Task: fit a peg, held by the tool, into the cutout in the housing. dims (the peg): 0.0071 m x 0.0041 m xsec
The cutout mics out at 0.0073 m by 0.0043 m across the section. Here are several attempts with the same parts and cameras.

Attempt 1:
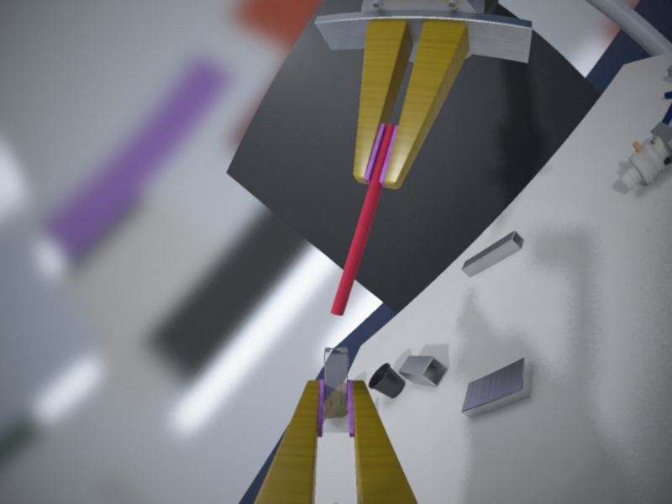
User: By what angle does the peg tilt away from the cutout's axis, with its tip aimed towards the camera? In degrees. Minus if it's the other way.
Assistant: 0

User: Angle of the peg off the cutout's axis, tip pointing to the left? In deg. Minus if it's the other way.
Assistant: +17

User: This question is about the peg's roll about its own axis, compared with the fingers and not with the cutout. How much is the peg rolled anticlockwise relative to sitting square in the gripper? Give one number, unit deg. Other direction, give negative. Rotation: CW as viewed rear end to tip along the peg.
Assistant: -3
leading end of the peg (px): (336, 314)
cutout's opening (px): (336, 351)
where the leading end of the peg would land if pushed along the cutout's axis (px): (336, 356)

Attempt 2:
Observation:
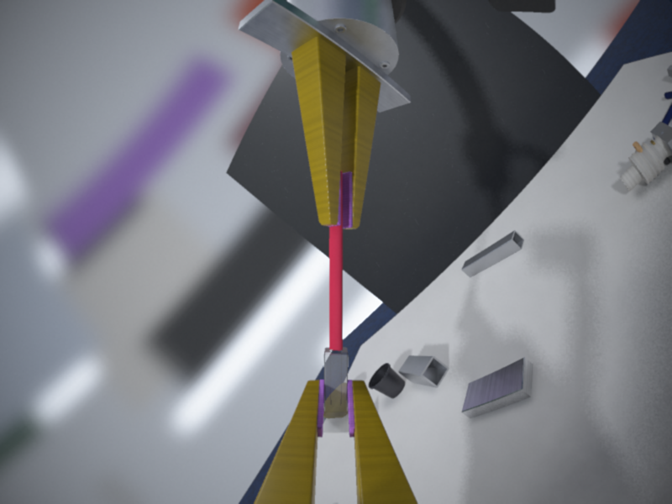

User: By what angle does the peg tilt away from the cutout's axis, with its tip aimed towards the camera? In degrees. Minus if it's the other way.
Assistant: +8

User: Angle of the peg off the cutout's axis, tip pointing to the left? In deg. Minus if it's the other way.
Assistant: 0

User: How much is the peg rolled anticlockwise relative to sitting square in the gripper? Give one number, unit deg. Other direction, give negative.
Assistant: -14
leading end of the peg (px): (335, 349)
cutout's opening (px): (336, 351)
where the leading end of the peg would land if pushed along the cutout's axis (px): (335, 351)

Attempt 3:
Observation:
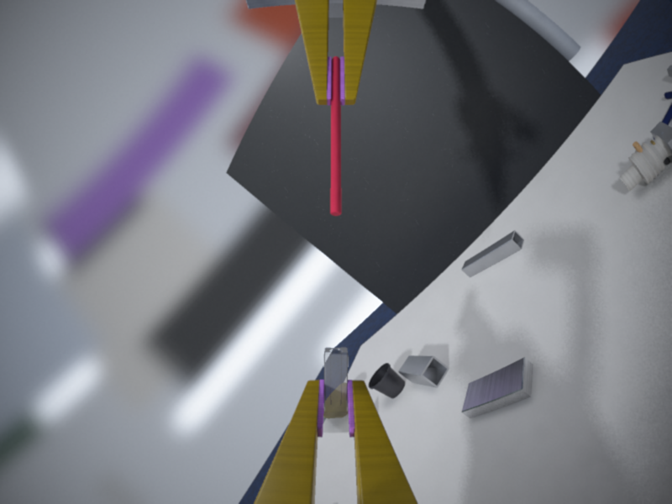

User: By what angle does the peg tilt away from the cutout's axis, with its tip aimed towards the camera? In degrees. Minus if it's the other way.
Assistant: 0

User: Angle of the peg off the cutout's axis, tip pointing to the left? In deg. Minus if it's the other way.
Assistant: 0

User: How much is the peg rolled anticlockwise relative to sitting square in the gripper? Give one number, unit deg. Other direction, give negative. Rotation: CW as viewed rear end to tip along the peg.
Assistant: 0
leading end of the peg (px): (336, 214)
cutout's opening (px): (336, 351)
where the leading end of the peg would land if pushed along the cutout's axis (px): (336, 351)

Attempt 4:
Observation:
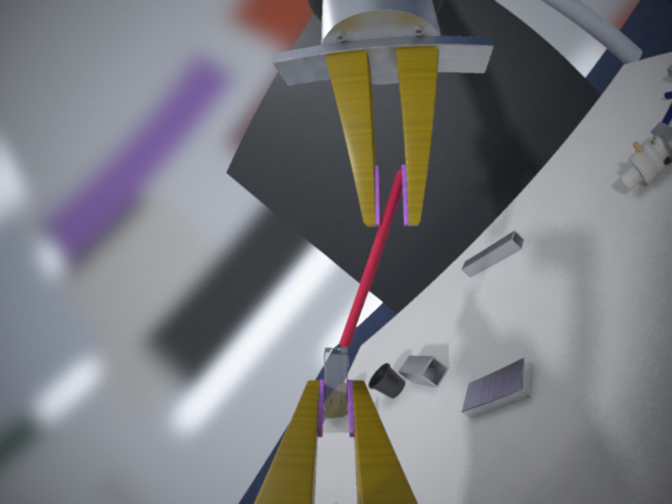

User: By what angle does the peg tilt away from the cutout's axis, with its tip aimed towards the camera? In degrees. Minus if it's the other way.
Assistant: +7

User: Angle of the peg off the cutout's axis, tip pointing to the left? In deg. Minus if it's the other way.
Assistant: +20

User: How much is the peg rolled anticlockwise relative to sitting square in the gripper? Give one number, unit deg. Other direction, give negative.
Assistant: +2
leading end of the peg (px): (343, 345)
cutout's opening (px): (336, 351)
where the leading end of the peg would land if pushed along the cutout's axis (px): (343, 352)

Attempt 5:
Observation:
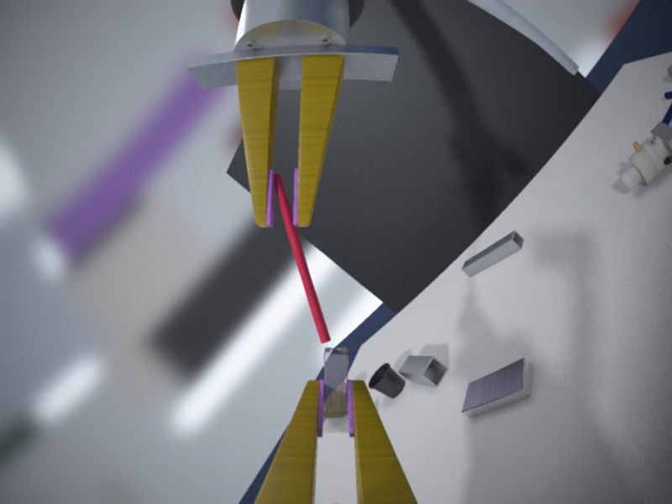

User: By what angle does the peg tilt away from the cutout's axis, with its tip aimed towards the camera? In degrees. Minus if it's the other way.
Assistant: +9

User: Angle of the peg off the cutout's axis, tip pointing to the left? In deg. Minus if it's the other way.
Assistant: -18

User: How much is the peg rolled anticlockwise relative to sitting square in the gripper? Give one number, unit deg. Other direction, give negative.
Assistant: -1
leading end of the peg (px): (326, 342)
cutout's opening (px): (336, 351)
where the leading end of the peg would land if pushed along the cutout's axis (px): (326, 350)

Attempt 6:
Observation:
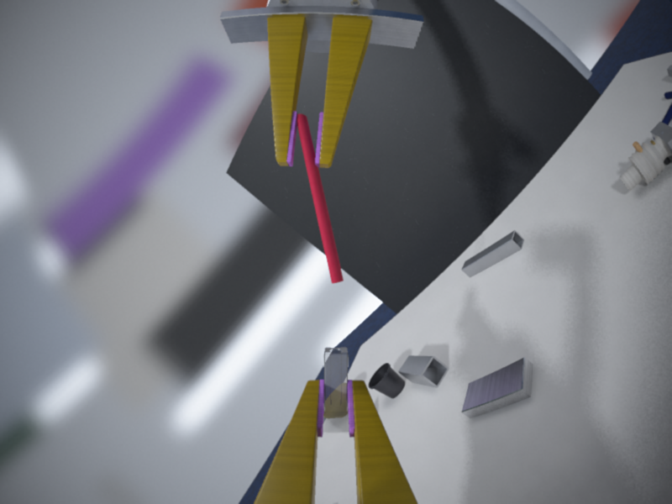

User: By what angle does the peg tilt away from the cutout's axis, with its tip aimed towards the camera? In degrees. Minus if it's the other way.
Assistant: 0

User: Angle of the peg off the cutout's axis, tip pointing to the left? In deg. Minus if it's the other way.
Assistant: -13

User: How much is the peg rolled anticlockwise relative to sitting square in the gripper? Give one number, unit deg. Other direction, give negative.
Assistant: -26
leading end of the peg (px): (337, 282)
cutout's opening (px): (336, 351)
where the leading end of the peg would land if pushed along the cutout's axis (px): (337, 348)
